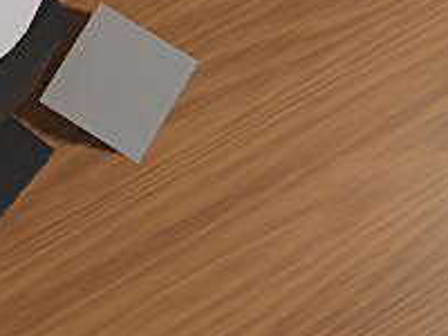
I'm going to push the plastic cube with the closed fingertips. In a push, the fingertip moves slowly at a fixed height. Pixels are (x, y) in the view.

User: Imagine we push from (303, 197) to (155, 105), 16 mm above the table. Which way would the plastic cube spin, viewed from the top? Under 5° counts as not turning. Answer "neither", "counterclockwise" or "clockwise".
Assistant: neither
